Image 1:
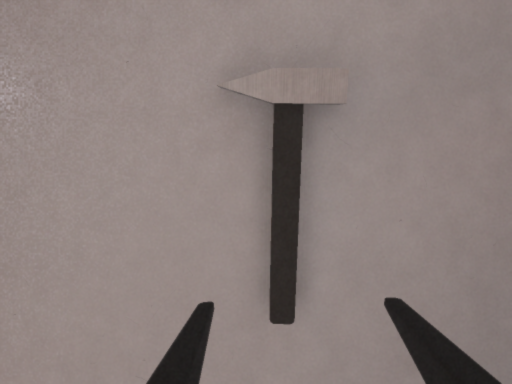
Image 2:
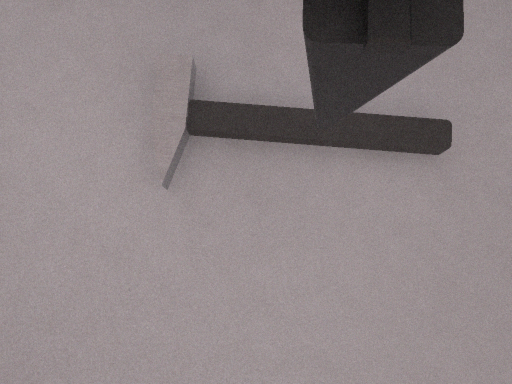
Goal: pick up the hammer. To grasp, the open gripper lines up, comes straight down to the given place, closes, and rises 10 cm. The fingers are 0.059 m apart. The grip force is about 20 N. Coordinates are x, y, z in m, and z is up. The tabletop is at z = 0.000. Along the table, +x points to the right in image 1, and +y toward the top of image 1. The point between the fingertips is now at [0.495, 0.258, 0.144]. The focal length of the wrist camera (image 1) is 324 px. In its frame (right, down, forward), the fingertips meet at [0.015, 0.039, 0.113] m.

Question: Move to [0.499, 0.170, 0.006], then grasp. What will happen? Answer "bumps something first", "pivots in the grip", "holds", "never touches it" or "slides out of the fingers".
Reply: pivots in the grip

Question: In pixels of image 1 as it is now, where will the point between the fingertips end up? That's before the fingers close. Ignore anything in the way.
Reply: [281, 304]

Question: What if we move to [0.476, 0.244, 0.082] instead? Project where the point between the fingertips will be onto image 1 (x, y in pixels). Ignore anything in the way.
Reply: [251, 262]

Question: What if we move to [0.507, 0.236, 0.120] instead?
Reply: [318, 317]

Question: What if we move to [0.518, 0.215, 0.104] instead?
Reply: [334, 336]
